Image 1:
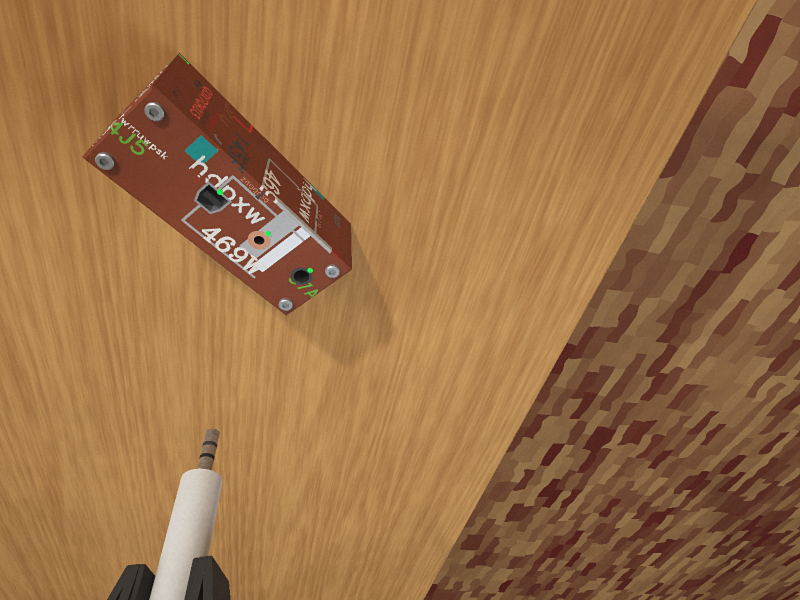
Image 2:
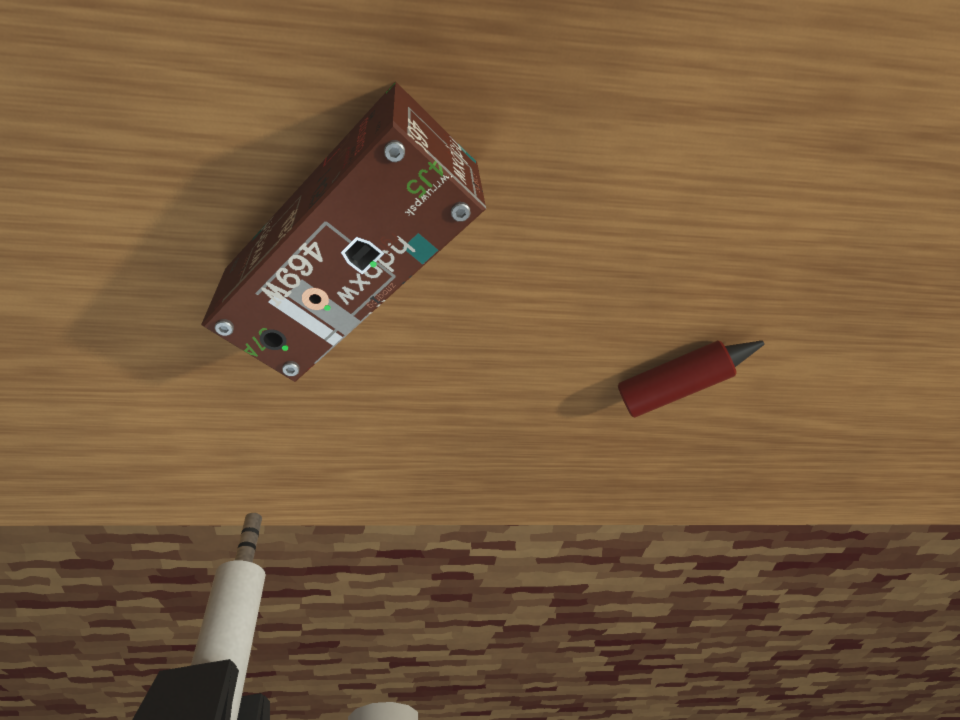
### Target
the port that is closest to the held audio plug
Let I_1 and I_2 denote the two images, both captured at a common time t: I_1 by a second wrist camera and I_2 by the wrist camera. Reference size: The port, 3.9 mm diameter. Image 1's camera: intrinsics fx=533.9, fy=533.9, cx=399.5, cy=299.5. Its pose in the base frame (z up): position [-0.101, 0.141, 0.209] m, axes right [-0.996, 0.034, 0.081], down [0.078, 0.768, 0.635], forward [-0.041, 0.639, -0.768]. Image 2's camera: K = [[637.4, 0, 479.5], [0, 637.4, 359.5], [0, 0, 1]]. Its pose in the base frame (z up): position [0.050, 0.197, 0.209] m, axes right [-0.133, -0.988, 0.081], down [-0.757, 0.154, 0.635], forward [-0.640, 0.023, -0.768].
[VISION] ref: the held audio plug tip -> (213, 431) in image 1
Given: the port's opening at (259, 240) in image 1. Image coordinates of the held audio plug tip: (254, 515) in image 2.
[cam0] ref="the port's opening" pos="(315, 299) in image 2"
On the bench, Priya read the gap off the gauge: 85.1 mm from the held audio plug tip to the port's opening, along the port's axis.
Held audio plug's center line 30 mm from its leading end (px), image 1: (186, 546)
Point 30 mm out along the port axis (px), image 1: (248, 289)
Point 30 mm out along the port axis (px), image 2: (302, 358)
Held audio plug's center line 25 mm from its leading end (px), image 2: (228, 627)
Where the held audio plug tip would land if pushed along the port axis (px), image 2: (305, 295)
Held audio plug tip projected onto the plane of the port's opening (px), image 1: (255, 246)

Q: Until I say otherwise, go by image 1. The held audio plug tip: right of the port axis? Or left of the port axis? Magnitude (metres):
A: Left, 0.0009 m

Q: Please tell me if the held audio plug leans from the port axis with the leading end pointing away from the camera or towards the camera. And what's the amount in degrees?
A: 0.0 deg

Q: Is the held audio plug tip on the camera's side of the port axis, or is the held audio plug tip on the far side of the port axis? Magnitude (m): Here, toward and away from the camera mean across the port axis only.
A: Far side, 0.0032 m

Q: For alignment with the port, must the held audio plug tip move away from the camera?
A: No
